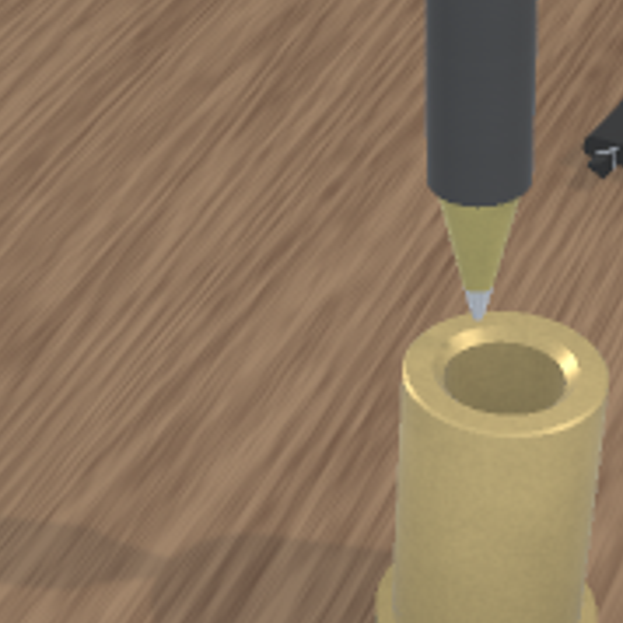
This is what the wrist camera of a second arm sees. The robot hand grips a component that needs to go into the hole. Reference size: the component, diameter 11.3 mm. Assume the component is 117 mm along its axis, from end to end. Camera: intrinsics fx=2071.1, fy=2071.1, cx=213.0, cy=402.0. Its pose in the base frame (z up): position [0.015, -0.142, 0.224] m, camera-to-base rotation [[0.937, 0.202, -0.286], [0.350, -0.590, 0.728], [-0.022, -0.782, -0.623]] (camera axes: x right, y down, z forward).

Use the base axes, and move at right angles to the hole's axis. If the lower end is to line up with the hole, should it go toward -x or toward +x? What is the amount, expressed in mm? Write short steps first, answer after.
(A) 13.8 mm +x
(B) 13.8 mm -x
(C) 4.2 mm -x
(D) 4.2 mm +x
Move to the right ≈ 3.5 mm, along [0.98, 0.21, 0.00]
Move further from the camera ≈ -3.9 mm, along [-0.21, 0.98, 0.00]
x: 3.5 × 0.98 + -3.9 × -0.21 = 4.2 mm
Answer: D

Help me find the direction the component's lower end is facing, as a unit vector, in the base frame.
[0.04, 0.03, -1.00]

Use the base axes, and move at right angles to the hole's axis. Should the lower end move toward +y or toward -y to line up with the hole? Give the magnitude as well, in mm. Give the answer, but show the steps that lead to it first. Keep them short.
Move to the right ≈ 3.5 mm, along [0.98, 0.21, 0.00]
Move further from the camera ≈ -3.9 mm, along [-0.21, 0.98, 0.00]
y: 3.5 × 0.21 + -3.9 × 0.98 = -3.1 mm
Answer: 3.1 mm -y

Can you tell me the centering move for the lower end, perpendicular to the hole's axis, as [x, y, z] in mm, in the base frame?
[4.3, -3.1, 0.0]

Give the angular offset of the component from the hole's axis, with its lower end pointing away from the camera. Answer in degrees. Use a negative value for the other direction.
1

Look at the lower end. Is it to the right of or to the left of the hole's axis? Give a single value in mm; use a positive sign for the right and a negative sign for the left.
-3.5

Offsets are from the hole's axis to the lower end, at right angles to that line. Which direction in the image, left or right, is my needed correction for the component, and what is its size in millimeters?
Right, 3.5 mm

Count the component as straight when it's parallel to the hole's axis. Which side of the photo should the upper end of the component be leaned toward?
The right.

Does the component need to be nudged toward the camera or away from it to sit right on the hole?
Toward it

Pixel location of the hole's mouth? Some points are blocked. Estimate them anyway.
(505, 369)

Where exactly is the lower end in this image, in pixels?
(477, 317)

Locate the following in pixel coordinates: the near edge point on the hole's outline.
(502, 407)

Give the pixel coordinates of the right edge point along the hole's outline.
(567, 373)

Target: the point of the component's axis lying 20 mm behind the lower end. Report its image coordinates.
(479, 168)

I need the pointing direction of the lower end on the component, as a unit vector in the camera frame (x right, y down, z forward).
[0.07, 0.77, 0.63]

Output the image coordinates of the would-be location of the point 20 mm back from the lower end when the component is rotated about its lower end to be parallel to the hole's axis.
(488, 166)

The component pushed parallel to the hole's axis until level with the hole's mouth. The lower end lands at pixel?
(475, 346)

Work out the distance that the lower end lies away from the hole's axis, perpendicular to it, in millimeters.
5.3
